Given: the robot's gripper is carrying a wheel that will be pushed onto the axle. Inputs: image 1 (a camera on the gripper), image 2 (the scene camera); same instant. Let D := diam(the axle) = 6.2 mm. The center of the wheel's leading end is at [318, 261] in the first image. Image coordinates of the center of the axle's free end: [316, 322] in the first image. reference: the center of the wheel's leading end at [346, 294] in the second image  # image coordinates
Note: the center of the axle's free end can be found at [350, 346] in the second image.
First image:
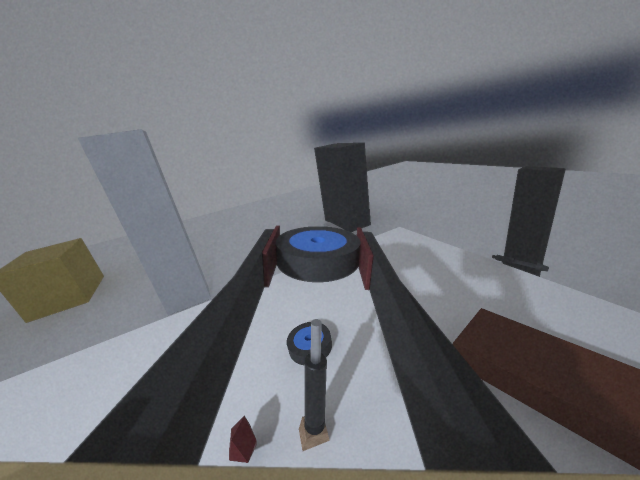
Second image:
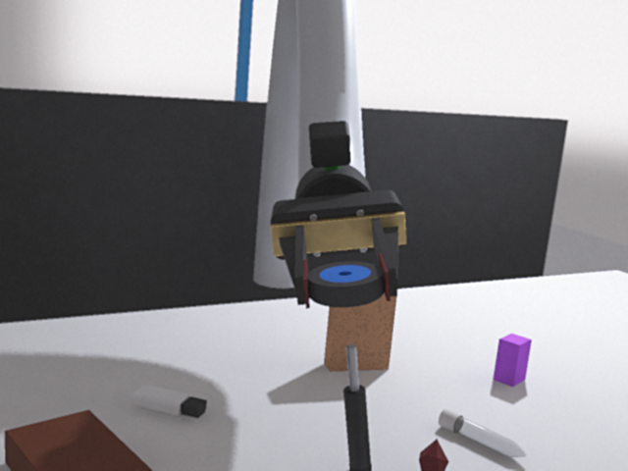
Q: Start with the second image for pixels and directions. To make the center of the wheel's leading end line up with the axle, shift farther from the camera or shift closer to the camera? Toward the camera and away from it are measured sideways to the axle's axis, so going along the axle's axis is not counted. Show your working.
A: The second image: leading end at [346, 294], axle at [350, 346]
The first image: leading end at [318, 261], axle at [316, 322]
Let g be the gap along the axis, d the offset away from the second image's camera, and s the offset to the right in the second image
s ≈ -0.2 mm
In the second image it looks 30.6 mm out along the axis: 0.91 g + 0.42 d = 30.6
In the first image it looks 31.5 mm out along the axis: 0.77 g - 0.64 d + 0.02 s = 31.5
Solving: g = 36.2 mm, d = -5.6 mm
Answer: Farther
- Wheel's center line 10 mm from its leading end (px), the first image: [318, 244]
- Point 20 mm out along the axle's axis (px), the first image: [316, 293]
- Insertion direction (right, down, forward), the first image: [-0.02, 0.93, 0.37]
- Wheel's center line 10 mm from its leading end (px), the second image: [345, 278]
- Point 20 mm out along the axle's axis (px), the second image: [348, 316]
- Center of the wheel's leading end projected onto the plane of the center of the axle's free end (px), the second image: [350, 350]
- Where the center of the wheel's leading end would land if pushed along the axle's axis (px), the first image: [317, 316]
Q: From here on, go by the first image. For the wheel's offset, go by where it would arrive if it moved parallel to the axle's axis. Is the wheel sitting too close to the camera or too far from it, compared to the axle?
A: Too far
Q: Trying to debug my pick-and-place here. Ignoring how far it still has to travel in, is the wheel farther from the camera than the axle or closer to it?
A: Farther
